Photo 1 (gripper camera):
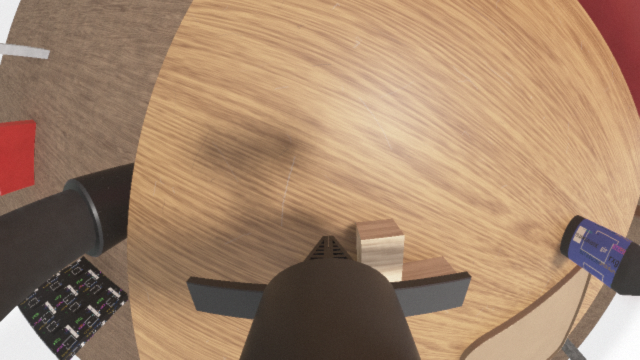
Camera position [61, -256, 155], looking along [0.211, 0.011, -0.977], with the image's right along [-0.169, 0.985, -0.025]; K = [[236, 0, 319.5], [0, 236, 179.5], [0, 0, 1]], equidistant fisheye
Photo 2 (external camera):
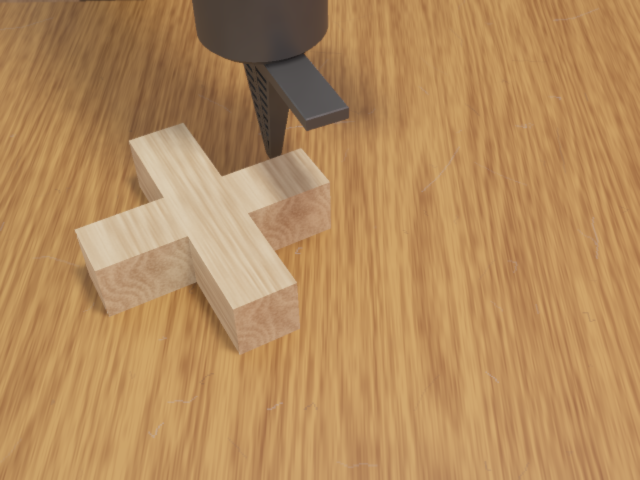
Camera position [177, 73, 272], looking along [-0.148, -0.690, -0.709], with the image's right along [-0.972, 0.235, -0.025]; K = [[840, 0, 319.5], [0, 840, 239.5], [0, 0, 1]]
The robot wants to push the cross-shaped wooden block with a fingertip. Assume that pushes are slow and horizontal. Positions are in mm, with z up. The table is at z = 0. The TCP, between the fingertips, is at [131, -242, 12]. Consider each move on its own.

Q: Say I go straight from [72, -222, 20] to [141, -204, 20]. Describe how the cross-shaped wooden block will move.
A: It slides along with almost no turn.

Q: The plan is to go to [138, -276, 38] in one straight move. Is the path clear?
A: Yes

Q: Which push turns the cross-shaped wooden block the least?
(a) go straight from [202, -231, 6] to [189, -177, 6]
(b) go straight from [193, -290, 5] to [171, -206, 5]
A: (b)

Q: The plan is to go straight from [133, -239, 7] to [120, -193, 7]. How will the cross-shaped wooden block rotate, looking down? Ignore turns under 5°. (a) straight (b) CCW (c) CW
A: c

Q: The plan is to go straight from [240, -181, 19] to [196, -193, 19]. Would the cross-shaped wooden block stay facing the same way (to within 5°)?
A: Yes

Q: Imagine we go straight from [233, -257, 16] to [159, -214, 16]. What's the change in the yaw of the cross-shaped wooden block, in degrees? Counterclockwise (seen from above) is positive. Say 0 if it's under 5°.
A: -27

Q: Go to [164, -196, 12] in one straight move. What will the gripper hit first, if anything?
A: The cross-shaped wooden block

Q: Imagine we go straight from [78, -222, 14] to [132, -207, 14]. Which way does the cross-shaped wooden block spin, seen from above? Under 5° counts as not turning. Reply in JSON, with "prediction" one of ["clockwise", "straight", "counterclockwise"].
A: {"prediction": "straight"}

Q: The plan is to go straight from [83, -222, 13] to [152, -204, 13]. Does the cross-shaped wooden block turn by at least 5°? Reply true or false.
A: false

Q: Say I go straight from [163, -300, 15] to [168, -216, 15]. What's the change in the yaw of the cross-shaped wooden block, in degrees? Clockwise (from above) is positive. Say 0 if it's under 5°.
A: -11
